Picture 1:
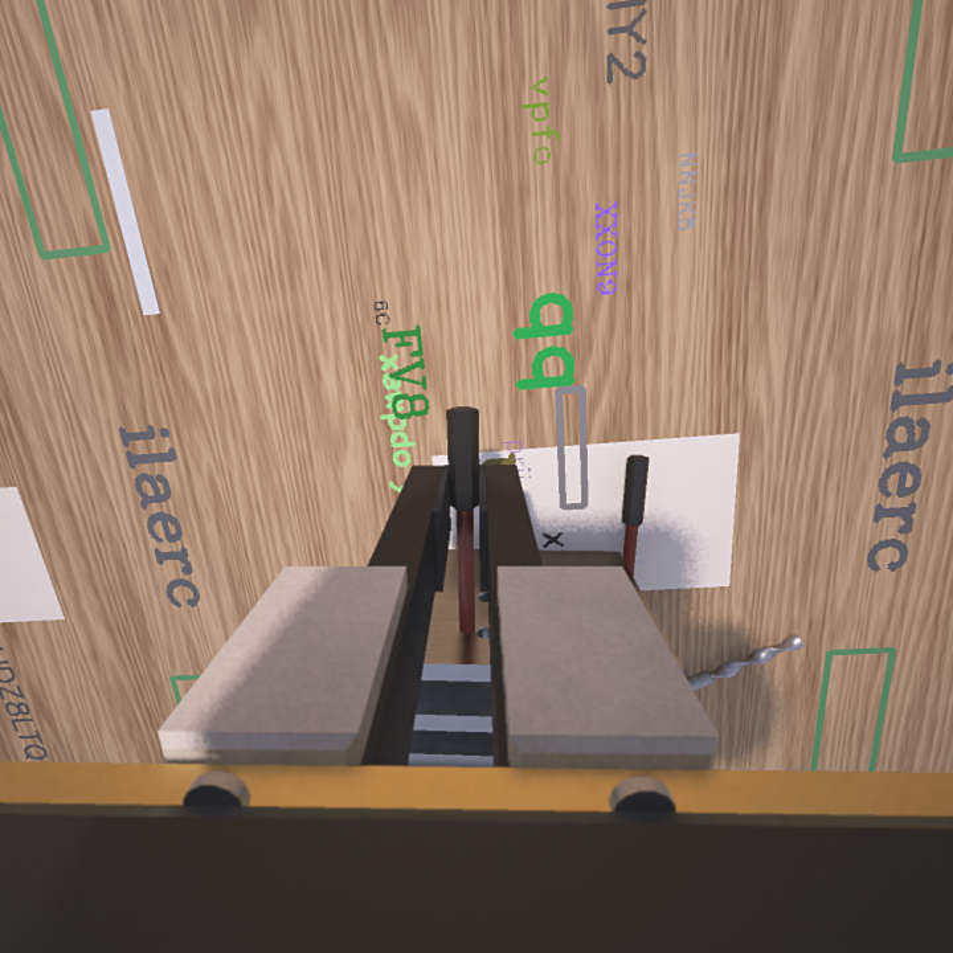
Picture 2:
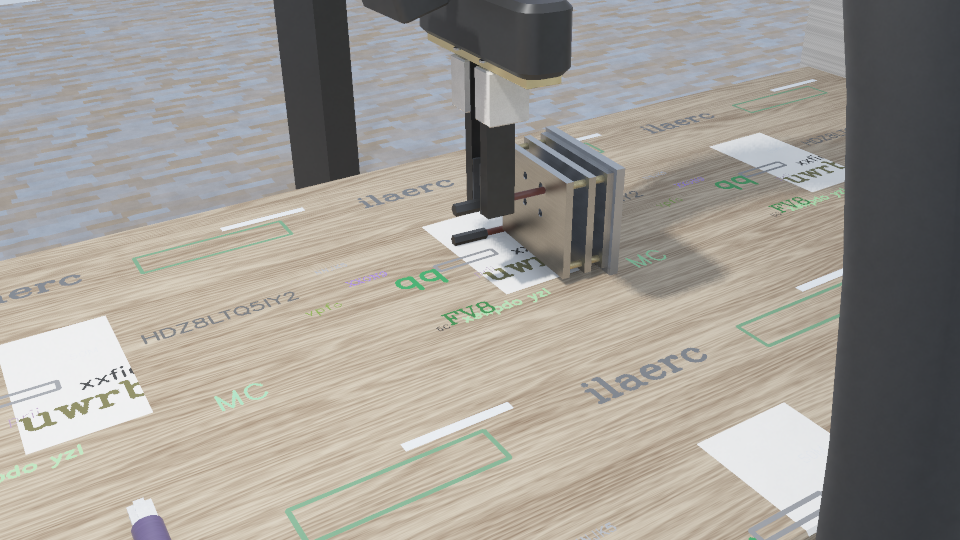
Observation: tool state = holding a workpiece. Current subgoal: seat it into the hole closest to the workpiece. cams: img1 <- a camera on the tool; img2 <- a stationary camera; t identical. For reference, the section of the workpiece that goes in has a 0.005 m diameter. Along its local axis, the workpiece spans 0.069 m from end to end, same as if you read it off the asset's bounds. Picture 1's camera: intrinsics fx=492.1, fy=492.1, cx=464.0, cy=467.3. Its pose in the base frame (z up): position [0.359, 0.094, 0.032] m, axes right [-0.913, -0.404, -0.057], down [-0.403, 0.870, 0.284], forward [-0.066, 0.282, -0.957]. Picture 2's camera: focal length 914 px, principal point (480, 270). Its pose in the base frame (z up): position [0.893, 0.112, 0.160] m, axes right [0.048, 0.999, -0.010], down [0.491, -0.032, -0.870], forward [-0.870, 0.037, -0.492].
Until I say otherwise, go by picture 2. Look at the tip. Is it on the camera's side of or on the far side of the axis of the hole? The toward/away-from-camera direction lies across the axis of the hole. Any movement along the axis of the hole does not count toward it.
Camera's side
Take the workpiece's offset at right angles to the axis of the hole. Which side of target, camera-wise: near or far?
Near.
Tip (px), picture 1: (467, 631)
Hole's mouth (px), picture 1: (485, 632)
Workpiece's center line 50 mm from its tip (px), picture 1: (463, 475)
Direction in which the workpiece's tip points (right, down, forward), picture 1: [0.02, 0.96, 0.29]
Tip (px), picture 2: (544, 189)
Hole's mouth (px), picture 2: (540, 186)
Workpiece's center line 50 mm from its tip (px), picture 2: (479, 204)
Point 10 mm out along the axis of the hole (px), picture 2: (527, 189)
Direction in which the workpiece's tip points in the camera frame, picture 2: [0.88, -0.23, 0.40]
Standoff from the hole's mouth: 0.2 mm
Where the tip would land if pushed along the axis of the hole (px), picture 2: (544, 189)
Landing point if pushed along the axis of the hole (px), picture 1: (467, 631)
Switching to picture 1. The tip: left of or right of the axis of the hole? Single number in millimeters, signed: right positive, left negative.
-5.5
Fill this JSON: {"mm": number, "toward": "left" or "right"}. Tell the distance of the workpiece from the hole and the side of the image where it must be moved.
{"mm": 5.5, "toward": "right"}
